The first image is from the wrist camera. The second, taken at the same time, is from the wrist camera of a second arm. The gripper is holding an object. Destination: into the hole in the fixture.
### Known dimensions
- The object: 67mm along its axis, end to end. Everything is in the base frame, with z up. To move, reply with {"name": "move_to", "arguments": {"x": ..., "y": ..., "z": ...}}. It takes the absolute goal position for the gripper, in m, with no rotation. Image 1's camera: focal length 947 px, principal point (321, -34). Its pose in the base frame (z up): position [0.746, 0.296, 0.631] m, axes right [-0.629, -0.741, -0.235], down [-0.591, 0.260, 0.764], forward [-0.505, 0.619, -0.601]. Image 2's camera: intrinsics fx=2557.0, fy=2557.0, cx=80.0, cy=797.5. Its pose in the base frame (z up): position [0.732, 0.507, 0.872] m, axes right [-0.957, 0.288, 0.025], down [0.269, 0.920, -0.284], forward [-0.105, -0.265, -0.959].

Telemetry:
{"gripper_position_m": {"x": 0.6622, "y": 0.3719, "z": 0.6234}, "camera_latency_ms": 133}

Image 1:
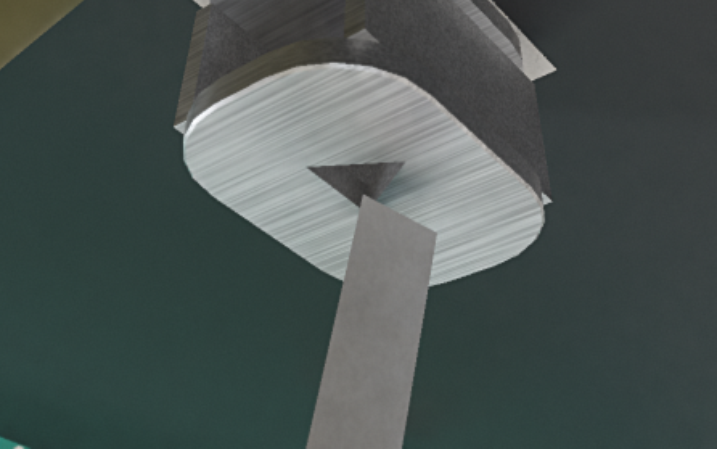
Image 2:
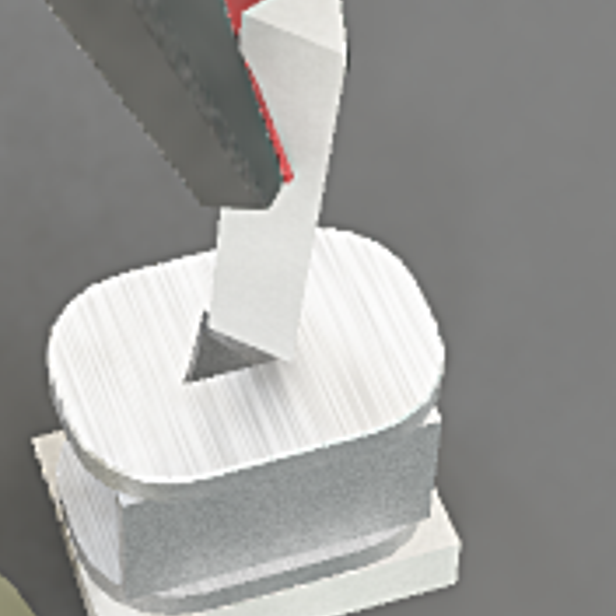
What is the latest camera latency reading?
133 ms
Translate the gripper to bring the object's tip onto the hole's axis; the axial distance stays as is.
{"name": "move_to", "arguments": {"x": 0.6674, "y": 0.3721, "z": 0.6235}}
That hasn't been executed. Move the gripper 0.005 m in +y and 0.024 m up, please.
{"name": "move_to", "arguments": {"x": 0.6622, "y": 0.3769, "z": 0.6474}}
